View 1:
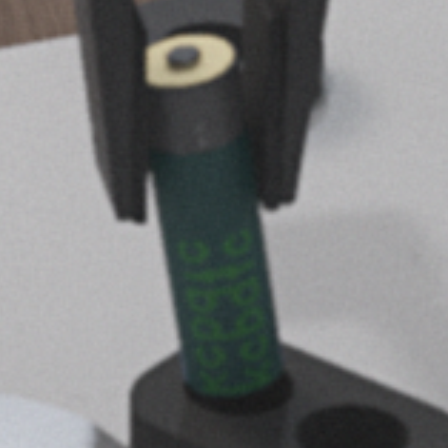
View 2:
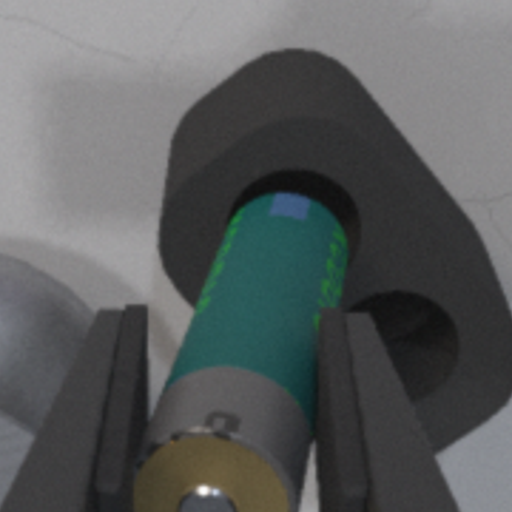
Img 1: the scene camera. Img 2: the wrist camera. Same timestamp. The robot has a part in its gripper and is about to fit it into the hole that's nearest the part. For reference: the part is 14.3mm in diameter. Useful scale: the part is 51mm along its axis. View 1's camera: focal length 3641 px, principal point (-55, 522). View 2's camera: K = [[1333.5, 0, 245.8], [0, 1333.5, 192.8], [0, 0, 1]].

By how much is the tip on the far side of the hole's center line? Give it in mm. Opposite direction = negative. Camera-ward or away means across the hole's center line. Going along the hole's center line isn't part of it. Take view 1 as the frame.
-1.0

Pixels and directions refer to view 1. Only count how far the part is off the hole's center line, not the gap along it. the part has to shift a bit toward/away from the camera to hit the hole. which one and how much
away, 1.0 mm

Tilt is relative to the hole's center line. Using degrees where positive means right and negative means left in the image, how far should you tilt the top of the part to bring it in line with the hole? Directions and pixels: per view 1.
9°

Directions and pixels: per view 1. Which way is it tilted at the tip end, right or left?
right

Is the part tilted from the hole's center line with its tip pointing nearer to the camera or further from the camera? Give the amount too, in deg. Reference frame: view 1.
2 degrees further

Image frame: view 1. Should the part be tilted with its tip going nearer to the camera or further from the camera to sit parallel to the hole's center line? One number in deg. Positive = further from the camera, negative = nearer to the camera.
-2
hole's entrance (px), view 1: (239, 385)
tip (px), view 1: (234, 370)
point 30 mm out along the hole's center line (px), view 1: (242, 200)
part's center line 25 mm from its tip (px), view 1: (209, 219)
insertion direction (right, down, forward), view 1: [0.03, 0.83, 0.56]
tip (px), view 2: (286, 249)
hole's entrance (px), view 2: (293, 231)
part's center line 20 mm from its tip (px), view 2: (262, 331)
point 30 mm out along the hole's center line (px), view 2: (304, 359)
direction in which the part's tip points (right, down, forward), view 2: [0.15, -0.38, 0.91]
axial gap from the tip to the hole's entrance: 3.2 mm
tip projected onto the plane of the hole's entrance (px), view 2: (285, 238)
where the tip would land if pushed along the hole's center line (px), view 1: (233, 389)

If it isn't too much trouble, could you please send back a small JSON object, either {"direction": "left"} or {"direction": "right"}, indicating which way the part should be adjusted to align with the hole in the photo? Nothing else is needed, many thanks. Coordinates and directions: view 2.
{"direction": "right"}

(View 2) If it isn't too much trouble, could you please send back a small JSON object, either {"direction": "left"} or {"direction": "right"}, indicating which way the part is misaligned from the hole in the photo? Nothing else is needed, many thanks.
{"direction": "left"}
